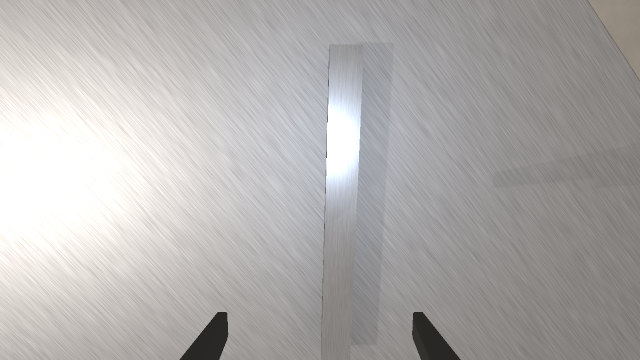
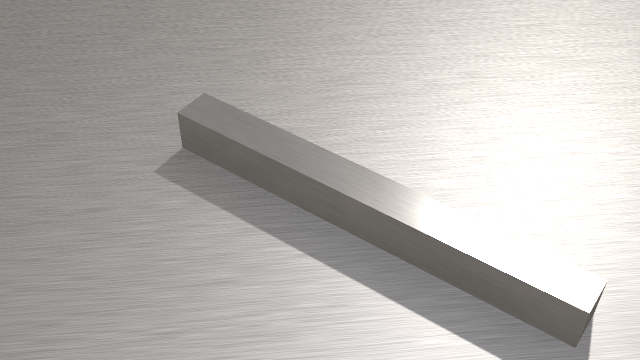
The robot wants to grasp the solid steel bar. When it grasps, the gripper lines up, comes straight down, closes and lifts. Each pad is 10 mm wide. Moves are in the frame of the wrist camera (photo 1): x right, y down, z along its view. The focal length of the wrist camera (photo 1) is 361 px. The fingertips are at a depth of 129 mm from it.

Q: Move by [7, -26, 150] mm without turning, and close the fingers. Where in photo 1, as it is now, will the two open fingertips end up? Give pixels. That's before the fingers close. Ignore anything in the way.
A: [286, 212] and [372, 212]

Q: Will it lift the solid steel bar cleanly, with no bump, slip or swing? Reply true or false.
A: true
